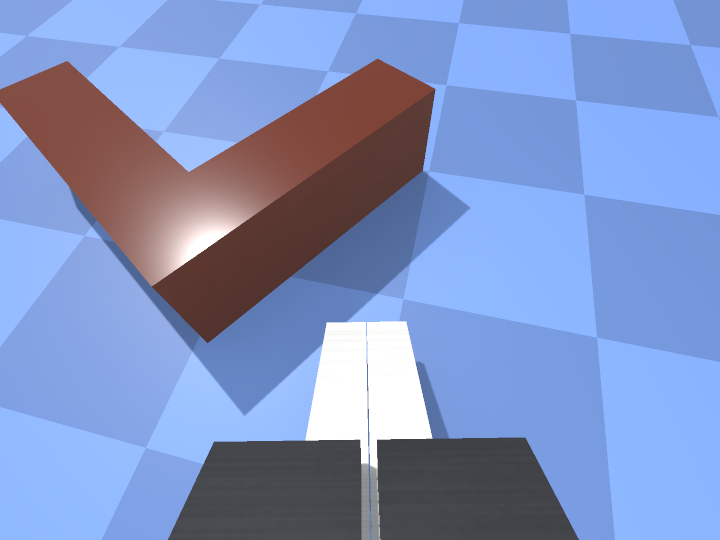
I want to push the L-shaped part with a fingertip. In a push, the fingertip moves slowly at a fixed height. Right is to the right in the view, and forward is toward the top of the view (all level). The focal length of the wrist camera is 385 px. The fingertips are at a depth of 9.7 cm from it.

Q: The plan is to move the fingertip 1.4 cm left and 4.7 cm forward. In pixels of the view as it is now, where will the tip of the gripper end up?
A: (320, 200)

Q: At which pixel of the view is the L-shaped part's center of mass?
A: (214, 182)

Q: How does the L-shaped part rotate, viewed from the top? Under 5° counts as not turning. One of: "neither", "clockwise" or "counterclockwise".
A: counterclockwise
